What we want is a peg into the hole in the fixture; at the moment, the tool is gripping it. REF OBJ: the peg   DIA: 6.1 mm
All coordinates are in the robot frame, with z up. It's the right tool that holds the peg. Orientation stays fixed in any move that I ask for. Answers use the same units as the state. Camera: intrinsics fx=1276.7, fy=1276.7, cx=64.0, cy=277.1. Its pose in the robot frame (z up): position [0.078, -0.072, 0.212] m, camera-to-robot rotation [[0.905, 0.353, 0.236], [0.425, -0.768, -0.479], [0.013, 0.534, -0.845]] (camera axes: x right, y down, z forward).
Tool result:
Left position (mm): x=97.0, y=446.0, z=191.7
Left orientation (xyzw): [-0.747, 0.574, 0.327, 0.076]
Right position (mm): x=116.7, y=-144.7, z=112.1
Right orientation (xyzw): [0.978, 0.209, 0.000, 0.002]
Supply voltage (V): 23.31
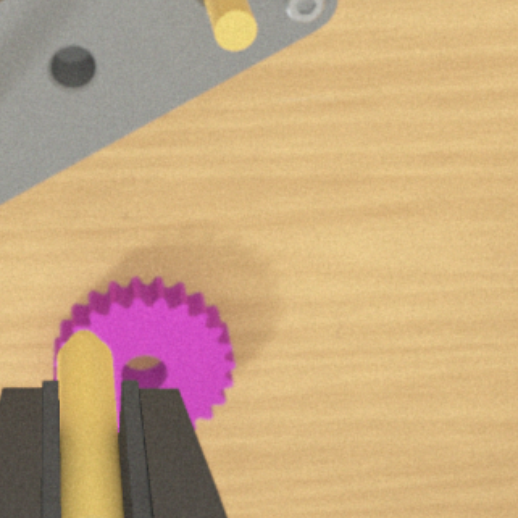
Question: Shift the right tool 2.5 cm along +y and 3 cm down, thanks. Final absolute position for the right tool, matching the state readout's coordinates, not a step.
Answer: x=116.7, y=-119.7, z=82.1
